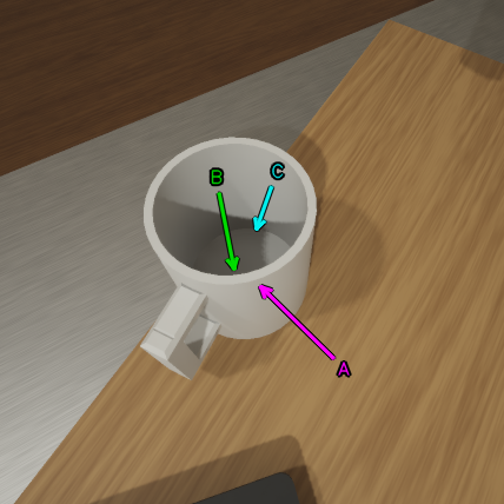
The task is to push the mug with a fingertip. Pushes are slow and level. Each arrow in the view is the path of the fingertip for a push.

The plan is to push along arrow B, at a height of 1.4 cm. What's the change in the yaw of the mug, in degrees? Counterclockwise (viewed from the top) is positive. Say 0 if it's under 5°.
0
